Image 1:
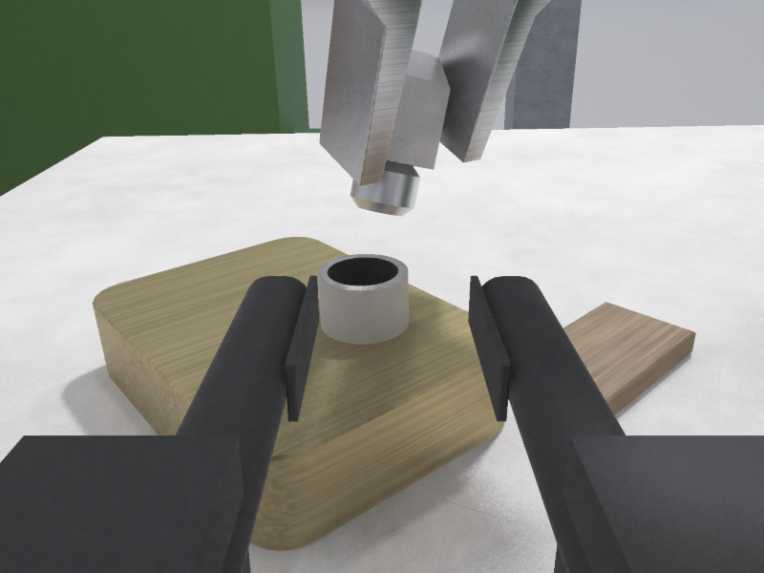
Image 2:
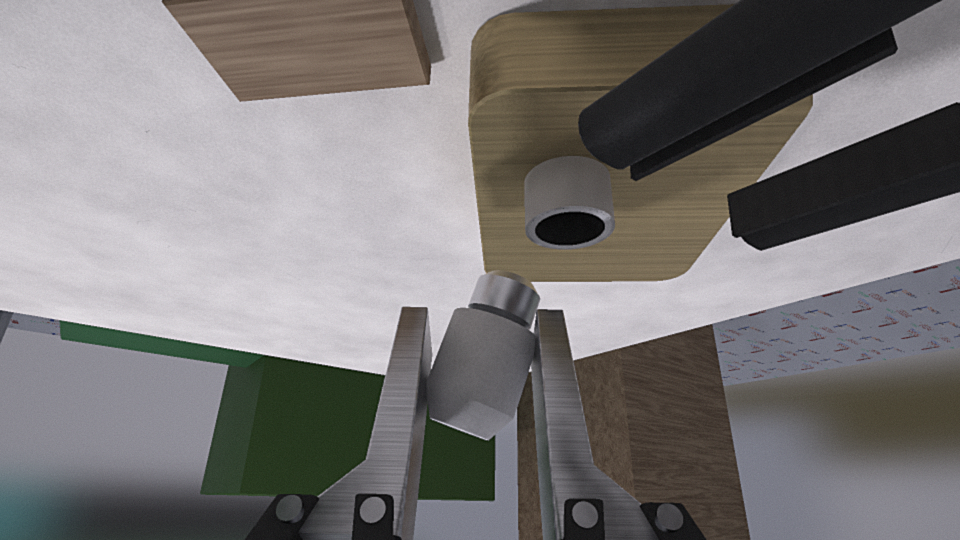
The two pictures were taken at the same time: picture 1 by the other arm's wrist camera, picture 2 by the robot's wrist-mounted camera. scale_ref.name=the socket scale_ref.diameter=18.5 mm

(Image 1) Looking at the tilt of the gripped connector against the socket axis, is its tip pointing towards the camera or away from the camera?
towards
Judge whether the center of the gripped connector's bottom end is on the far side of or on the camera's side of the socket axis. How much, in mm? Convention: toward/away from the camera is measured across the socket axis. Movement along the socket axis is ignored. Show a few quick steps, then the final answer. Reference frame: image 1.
Image 1: tip at (380, 211), socket at (362, 271)
Image 2: tip at (512, 280), socket at (569, 229)
Let g be the gap along the axis, d the offset away from image 1's camera, and s the offset to the right in image 1
s ≈ 5.1 mm
In image 1 it looks 16.3 mm out along the axis: 0.92 g + 0.4 d - 0.01 s = 16.3
In image 2 it looks -16.7 mm across the axis (right is positive): -0.71 d - 0.7 s = -16.7
Solving: g = 9.7 mm, d = 18.5 mm
So: far side, 18.5 mm
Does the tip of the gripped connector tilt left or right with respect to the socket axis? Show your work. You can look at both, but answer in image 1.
Tip at (380, 211)
30 mm back along its center line: (401, 102)
If it were straight, that would be at (377, 101)
The difference has a component of 24.7 px right
At about 3.78 px/mm, that's 24.7 / 3.78 = 6.5 mm
Its rear end leans asin(6.5 / 30) = 13° that way, so its tip points left
So: left
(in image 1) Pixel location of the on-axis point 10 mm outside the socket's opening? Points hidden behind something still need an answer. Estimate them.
(361, 234)
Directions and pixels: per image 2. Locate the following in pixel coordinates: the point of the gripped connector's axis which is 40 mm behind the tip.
(462, 419)
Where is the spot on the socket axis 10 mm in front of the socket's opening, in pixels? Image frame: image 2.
(571, 263)
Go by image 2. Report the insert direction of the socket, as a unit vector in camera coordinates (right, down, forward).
[0.02, -0.91, 0.41]
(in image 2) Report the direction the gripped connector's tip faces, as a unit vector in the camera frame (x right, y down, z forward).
[0.34, -0.89, 0.30]
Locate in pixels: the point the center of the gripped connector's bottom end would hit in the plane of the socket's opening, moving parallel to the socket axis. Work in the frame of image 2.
(511, 249)
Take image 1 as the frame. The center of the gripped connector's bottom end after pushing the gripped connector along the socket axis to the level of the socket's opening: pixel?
(381, 244)
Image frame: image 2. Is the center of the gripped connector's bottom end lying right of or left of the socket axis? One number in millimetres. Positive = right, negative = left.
-16.0
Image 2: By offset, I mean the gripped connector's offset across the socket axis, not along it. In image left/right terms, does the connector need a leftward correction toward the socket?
No
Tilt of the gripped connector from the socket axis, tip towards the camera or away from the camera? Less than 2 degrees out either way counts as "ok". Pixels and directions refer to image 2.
towards
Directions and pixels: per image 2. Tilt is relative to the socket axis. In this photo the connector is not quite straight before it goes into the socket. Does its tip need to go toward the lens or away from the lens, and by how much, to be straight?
Away from the lens, 3°
